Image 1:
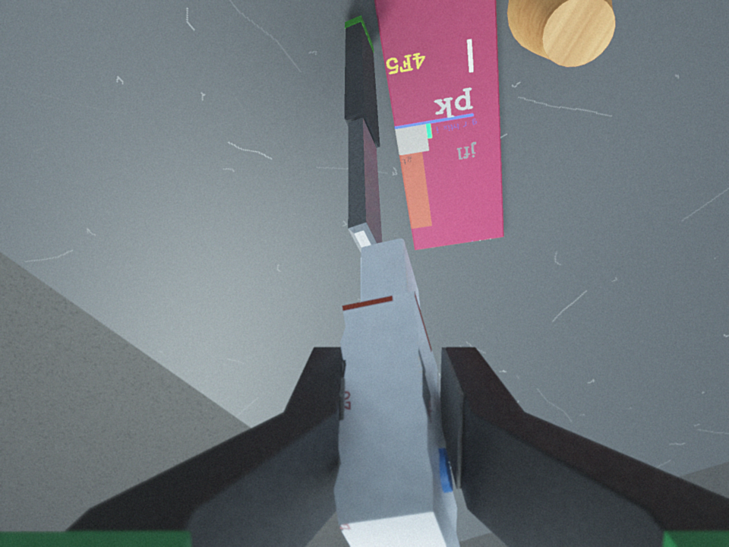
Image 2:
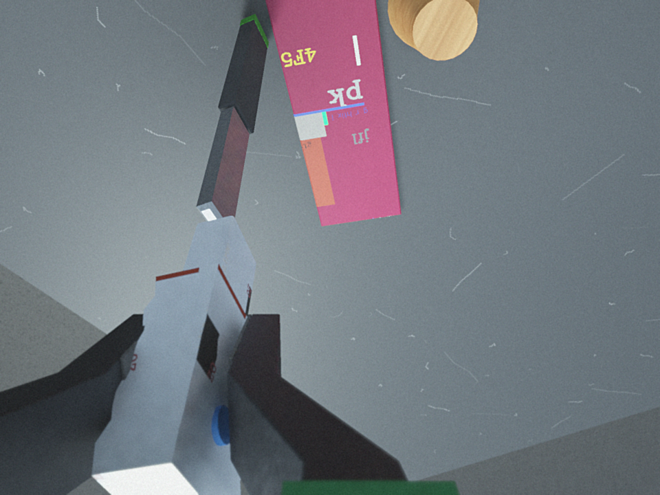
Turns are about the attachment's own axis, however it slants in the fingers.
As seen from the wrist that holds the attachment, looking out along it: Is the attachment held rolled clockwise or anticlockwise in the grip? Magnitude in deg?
Anticlockwise, 15.2°

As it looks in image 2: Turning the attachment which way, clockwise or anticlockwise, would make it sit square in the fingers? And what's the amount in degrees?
Clockwise, 15.2°
